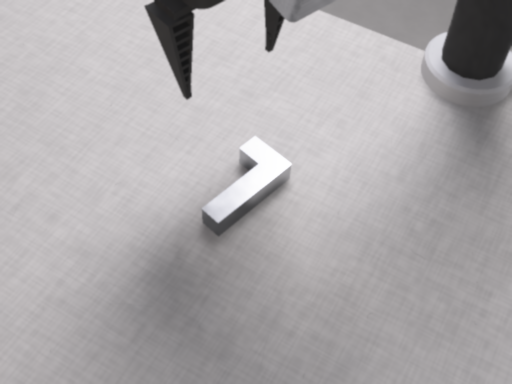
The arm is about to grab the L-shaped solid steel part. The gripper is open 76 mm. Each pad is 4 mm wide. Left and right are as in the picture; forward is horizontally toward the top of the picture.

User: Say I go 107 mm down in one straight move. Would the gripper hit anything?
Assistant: Yes
